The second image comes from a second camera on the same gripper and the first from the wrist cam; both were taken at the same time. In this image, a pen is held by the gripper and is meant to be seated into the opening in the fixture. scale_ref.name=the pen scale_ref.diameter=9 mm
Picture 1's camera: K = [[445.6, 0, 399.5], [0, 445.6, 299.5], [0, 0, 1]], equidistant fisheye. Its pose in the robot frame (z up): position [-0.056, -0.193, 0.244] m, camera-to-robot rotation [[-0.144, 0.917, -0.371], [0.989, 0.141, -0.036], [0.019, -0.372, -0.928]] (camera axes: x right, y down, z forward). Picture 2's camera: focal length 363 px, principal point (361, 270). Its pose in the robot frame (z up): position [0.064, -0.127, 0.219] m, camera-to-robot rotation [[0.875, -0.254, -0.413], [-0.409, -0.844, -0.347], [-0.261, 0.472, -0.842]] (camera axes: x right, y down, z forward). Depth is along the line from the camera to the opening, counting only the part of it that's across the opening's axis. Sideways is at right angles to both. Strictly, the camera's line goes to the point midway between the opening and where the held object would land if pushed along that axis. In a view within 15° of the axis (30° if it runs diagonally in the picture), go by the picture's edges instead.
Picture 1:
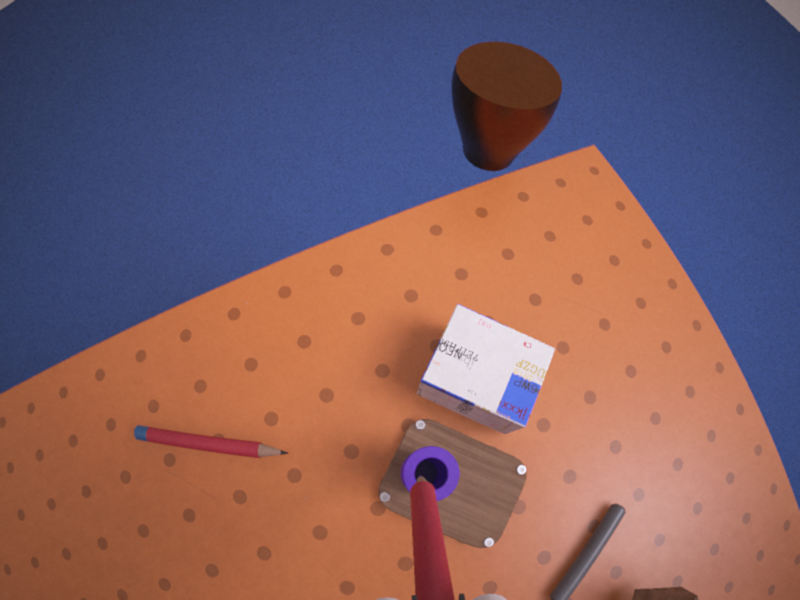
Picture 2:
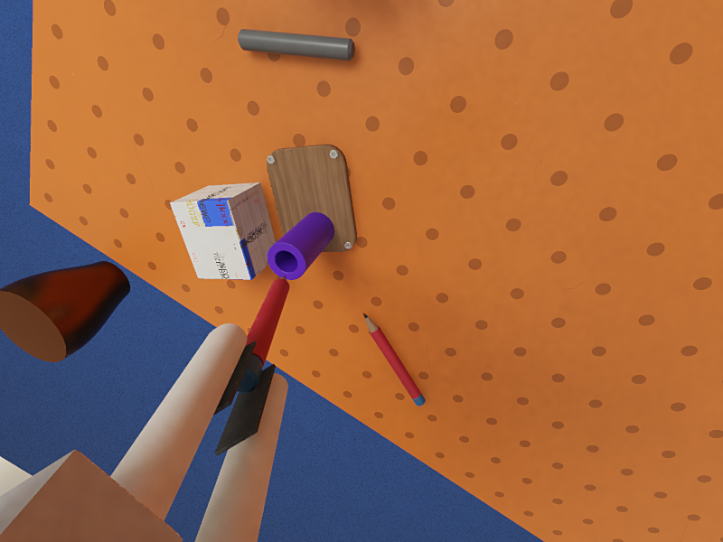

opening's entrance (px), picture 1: (431, 473)
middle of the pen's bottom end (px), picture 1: (420, 475)
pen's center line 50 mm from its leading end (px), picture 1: (428, 539)
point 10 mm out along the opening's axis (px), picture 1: (433, 474)
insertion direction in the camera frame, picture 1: [-0.02, 0.37, 0.93]
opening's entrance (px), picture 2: (285, 262)
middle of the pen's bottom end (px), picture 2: (284, 276)
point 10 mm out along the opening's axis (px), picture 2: (277, 270)
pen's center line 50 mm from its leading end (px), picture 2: (268, 316)
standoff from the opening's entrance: 0.91 cm
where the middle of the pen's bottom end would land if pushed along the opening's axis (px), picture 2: (291, 268)
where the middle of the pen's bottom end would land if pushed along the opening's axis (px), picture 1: (419, 475)
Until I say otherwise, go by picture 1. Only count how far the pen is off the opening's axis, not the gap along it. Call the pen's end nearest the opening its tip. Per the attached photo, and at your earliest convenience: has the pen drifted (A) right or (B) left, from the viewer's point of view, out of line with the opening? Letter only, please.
B
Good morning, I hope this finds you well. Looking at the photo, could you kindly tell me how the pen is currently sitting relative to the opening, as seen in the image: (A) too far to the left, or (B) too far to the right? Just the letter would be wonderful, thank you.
A
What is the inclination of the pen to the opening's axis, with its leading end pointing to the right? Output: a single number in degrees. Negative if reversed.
1
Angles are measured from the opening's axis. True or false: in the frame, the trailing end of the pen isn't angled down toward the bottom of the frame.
False
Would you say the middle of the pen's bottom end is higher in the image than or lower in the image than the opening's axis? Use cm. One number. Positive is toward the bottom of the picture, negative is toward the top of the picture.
0.06
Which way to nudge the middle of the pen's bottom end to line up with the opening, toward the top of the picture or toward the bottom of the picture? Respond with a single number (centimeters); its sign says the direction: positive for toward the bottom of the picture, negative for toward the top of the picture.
-0.06
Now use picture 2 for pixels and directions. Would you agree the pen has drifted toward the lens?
No
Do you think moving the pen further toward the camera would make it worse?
No
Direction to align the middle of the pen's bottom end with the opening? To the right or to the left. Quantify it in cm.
left, 0.50 cm
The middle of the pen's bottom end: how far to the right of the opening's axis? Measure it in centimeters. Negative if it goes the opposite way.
0.50
